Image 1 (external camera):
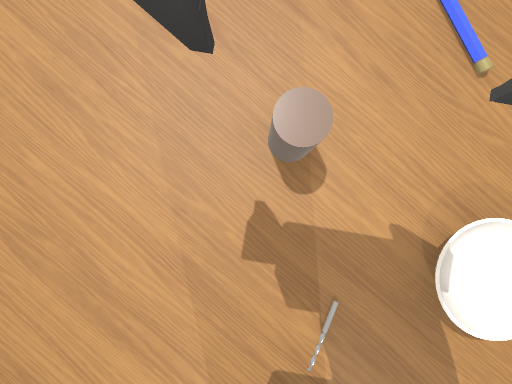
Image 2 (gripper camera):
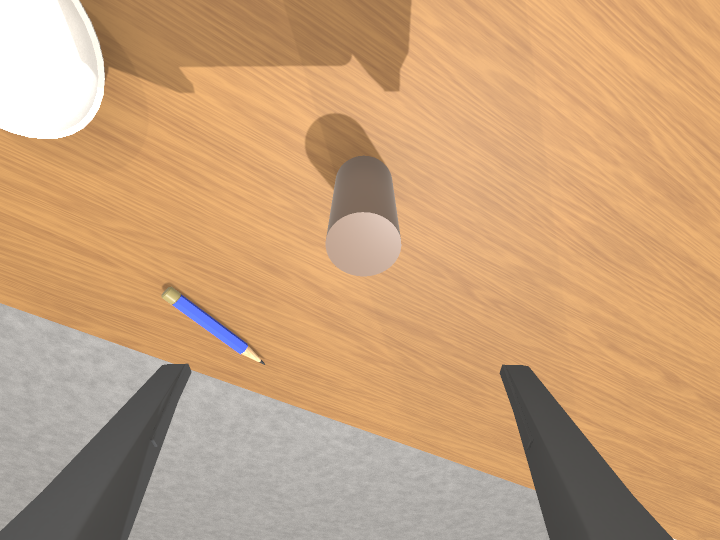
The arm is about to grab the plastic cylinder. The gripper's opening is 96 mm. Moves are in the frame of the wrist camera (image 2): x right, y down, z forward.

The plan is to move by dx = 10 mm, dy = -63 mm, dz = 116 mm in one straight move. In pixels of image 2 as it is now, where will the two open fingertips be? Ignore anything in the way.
[290, 216] and [447, 216]

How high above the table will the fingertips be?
21 mm

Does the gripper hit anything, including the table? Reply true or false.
false

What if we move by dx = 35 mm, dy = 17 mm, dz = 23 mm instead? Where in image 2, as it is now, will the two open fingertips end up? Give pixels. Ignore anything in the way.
[311, 398] and [571, 399]

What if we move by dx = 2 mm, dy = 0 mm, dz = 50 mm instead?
[244, 338] and [462, 339]

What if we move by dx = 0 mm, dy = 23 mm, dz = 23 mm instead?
[217, 413] and [477, 414]

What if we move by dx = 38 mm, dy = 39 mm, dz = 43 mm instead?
[325, 434] and [553, 435]
